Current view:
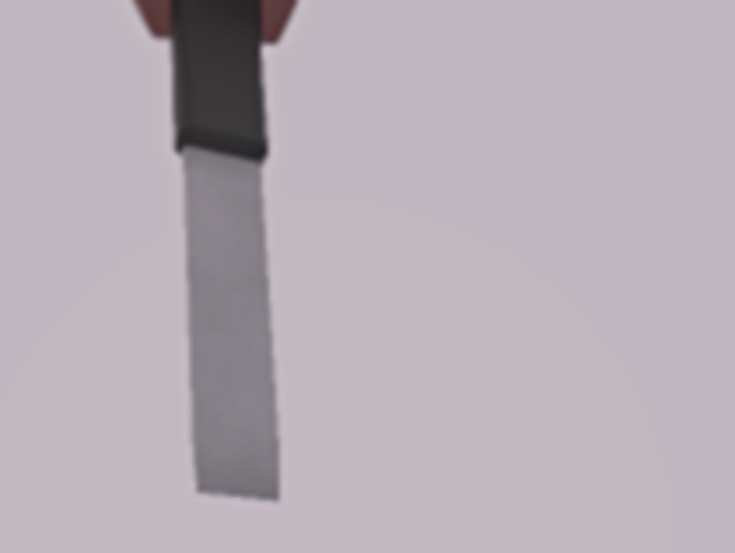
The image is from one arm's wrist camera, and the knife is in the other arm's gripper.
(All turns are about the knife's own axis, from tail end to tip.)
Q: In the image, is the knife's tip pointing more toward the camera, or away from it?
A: Toward

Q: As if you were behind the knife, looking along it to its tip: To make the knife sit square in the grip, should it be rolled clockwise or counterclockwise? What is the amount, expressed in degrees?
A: Clockwise, 16°

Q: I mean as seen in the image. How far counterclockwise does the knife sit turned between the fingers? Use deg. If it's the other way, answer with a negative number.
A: -16

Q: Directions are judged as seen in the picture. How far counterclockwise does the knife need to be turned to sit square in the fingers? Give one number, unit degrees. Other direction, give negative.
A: 16
